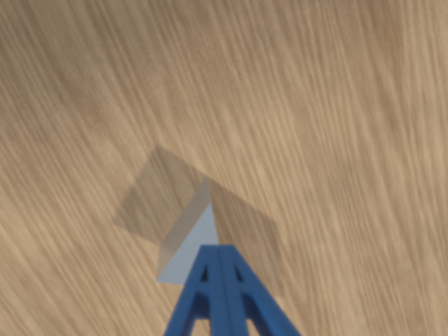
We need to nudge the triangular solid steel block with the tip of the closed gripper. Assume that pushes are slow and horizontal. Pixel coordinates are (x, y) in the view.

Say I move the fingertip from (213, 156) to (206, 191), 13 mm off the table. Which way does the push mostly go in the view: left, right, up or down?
down

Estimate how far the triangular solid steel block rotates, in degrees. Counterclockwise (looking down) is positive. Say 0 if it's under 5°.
0
